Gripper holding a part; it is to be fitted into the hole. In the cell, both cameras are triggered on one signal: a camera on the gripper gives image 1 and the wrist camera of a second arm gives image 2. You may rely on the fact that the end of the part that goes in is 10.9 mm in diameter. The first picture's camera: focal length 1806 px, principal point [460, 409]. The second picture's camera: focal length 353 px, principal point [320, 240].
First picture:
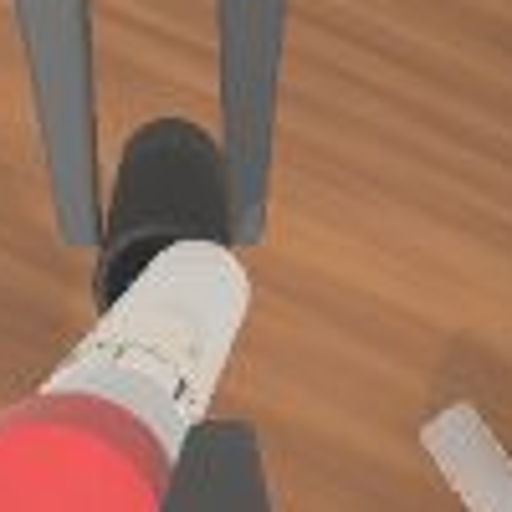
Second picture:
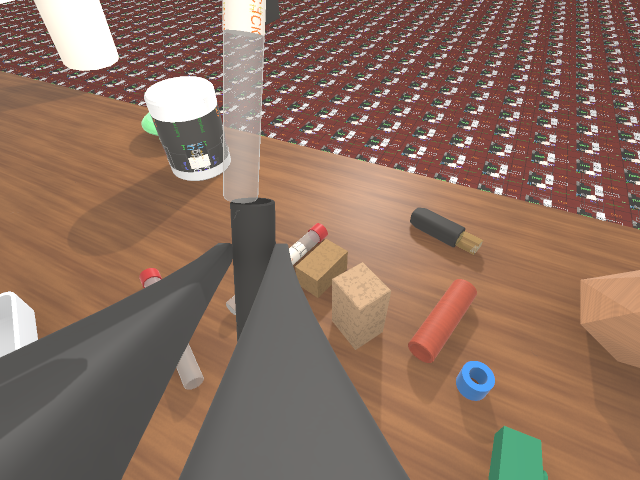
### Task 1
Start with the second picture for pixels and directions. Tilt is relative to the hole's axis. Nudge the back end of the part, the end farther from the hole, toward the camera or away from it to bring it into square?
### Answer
Away from it
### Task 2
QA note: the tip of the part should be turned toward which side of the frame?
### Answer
Right
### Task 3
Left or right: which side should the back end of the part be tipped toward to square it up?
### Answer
Left
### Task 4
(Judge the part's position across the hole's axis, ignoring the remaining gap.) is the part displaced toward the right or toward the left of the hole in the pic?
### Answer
toward the left
